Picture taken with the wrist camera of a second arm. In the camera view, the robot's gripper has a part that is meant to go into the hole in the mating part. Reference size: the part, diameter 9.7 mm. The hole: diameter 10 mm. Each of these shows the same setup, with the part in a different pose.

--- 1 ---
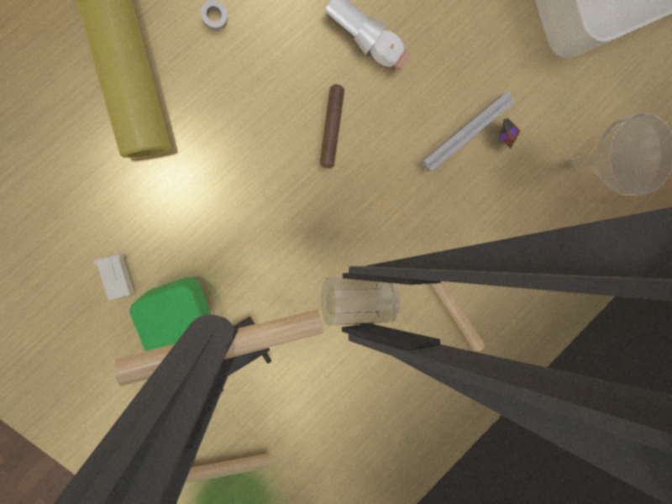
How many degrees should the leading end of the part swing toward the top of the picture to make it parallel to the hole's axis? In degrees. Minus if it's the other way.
-11.4
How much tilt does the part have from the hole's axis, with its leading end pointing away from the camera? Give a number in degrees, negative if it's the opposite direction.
-7.8
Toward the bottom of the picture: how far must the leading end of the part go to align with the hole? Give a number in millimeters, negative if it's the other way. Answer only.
-7.6

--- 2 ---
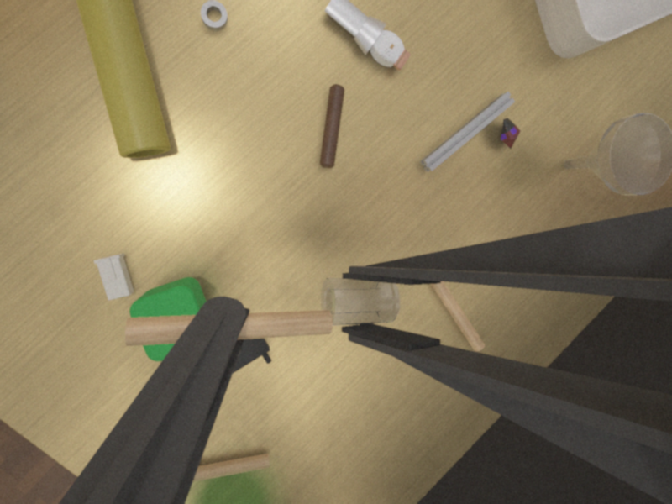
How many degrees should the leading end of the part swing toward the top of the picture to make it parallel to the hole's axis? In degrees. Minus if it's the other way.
0.0
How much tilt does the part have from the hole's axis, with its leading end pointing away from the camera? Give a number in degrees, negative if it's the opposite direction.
0.0
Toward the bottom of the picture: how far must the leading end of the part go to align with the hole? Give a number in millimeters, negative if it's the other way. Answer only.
-8.2

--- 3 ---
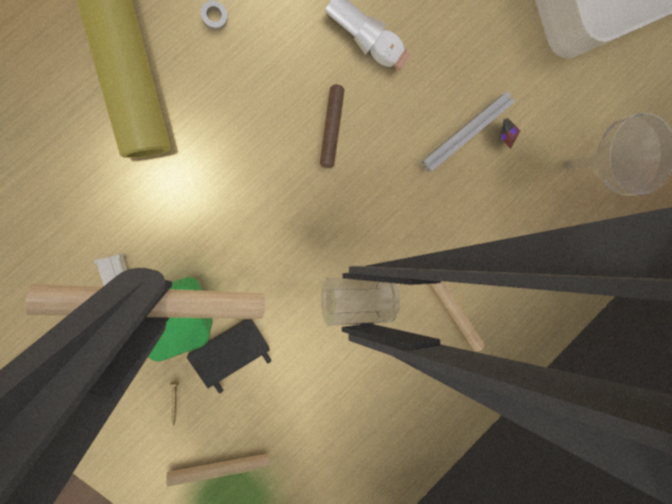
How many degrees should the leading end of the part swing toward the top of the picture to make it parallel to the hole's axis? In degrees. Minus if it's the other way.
3.6
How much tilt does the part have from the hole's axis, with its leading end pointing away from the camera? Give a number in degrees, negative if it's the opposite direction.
3.8
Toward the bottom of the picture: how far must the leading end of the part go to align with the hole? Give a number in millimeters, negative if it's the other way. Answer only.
-0.8

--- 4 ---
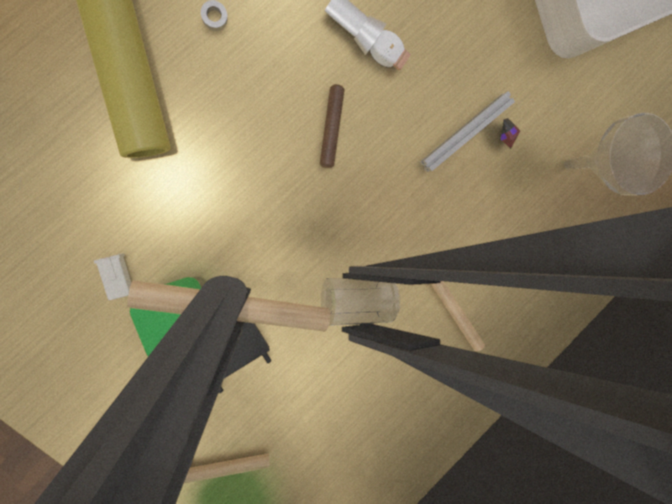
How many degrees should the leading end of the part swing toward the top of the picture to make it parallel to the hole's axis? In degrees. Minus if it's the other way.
9.6
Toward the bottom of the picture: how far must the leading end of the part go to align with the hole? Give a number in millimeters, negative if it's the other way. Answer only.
-7.2

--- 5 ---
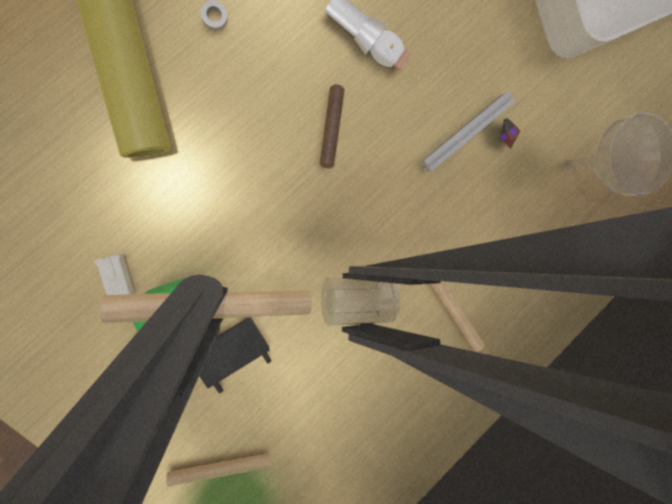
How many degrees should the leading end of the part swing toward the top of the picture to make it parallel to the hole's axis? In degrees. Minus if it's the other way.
0.0
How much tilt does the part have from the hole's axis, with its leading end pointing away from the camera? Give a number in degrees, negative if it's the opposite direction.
0.0
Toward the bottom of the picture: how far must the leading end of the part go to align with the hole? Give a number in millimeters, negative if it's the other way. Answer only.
0.0

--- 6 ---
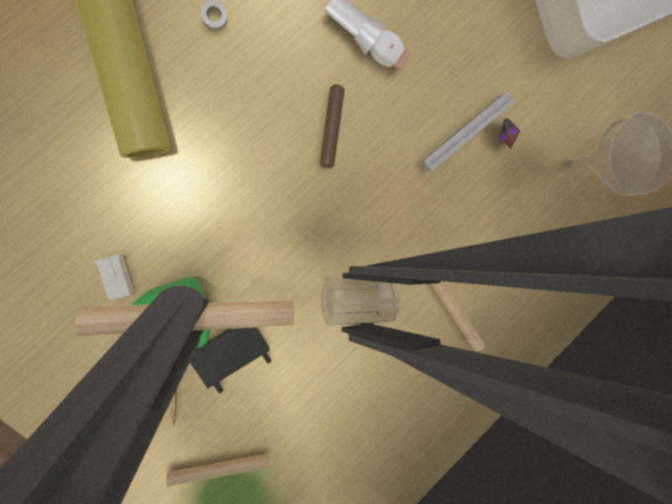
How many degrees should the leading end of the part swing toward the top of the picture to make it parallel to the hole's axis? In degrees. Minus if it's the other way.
0.0
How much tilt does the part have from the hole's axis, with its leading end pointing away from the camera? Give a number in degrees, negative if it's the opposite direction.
0.0
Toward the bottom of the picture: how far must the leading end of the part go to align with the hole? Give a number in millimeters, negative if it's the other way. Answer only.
-4.0

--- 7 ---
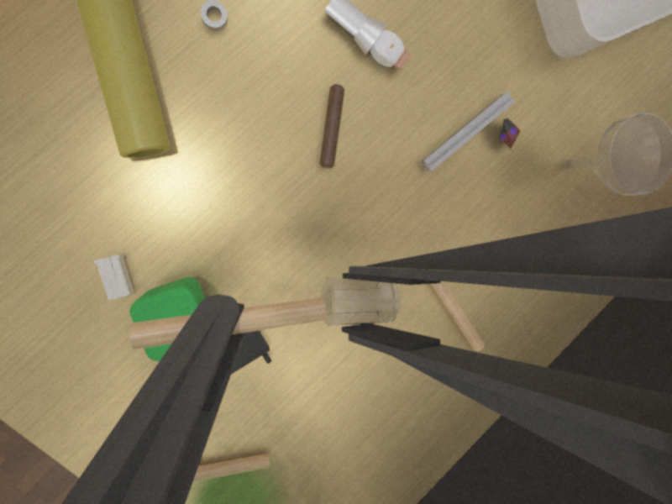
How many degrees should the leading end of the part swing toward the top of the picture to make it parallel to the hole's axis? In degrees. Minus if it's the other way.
-5.9
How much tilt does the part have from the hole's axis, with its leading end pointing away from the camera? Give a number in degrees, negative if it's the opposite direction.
-6.1
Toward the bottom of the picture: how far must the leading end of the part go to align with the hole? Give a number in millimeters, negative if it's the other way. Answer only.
-2.8

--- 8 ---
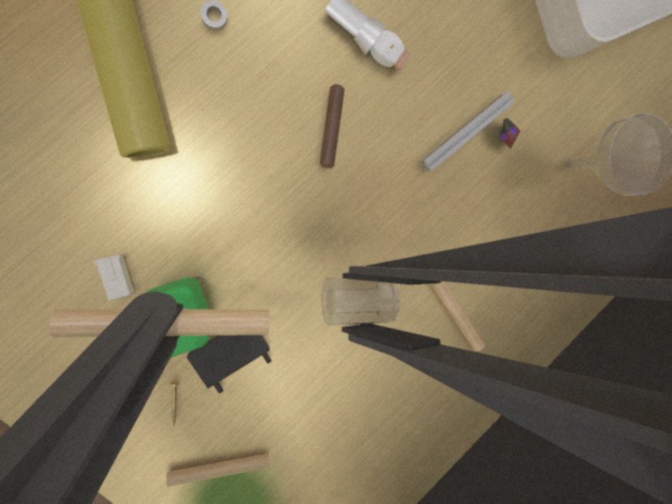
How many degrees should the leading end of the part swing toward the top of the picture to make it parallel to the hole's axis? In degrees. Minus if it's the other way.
2.3
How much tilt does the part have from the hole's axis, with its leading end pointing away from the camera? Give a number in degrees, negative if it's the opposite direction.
-2.8
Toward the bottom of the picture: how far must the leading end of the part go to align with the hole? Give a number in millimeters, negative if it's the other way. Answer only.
-7.1
